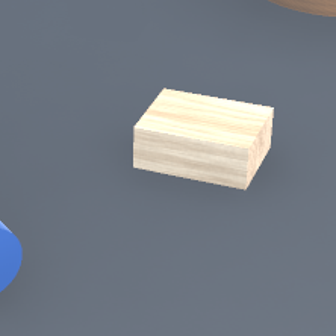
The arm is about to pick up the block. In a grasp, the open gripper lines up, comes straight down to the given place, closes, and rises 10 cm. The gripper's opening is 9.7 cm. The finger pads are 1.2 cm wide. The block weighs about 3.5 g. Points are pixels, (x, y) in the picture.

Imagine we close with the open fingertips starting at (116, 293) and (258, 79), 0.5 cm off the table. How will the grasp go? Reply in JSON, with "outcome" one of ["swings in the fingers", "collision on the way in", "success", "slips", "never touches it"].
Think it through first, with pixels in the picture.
Way in: clear.
The fingers overlap it by 0.5 cm from their tips.
Width at the pads: 2.0 cm
Once gripped, the pads press on it head-on.
Weight: about 3.5 g
Center of mass: (203, 137), 0.4 cm horizontally from the middle of where it's gripped
The pads can hold that.
Answer: {"outcome": "success"}
